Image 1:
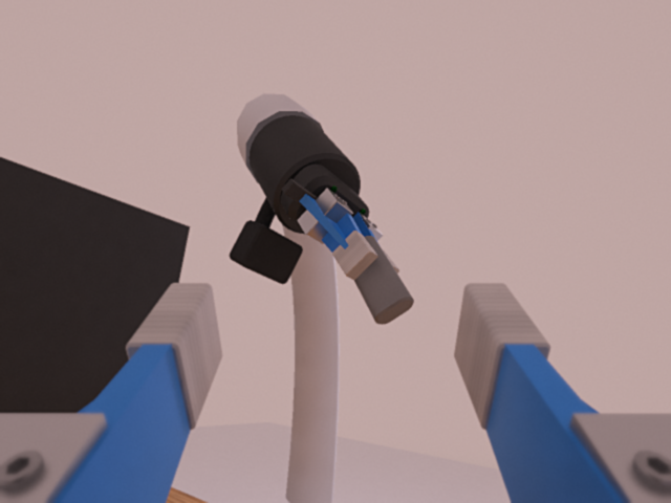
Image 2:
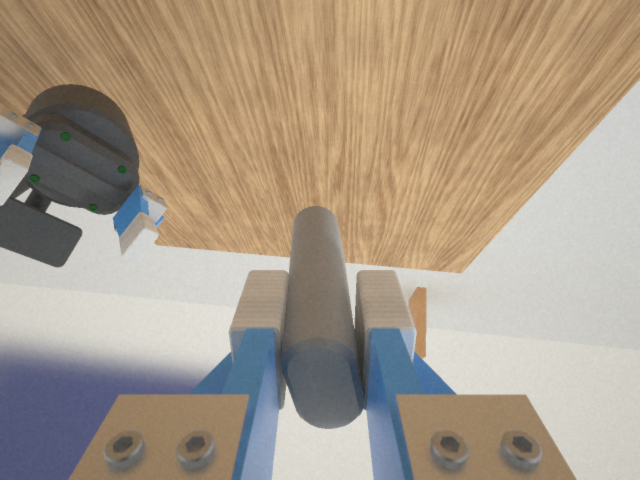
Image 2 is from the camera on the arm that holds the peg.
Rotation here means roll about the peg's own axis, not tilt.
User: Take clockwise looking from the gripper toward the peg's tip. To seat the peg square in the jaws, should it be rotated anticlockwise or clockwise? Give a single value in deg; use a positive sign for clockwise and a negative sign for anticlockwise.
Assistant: 11.1

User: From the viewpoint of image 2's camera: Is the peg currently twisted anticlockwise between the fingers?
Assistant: yes

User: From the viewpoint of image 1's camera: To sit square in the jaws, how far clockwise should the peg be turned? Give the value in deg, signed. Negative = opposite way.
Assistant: -11.1

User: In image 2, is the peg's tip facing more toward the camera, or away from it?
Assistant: away

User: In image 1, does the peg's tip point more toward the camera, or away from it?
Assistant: toward

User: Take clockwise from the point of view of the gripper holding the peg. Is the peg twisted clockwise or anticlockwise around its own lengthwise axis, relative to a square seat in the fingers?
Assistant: anticlockwise
